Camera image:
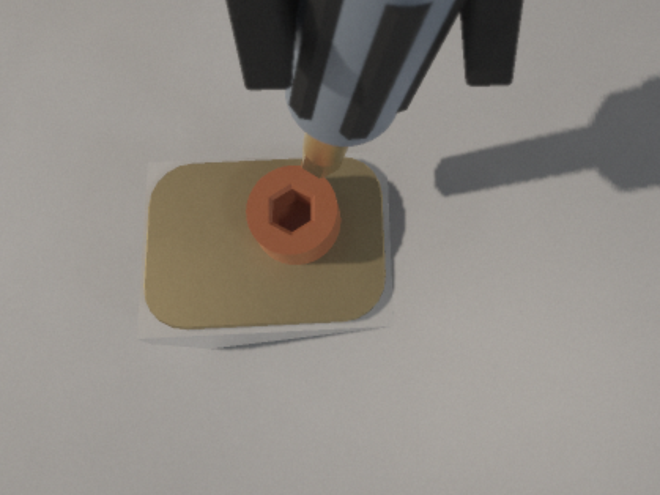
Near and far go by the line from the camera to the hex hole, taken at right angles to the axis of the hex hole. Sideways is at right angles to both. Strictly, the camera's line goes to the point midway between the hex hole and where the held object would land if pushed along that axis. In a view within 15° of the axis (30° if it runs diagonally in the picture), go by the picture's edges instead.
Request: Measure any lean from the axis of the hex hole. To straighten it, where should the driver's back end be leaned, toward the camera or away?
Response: It should be leaned away from the camera.
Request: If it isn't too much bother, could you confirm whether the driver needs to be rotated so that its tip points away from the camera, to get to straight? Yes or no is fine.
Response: No
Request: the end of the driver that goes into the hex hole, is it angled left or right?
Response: left
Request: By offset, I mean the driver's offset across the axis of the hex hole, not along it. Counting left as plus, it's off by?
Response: -9.7 mm
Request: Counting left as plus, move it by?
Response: 9.7 mm
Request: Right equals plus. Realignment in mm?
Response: -9.7 mm
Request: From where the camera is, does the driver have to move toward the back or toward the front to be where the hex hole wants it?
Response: front
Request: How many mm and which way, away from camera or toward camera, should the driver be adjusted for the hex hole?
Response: 4.1 mm toward the camera.
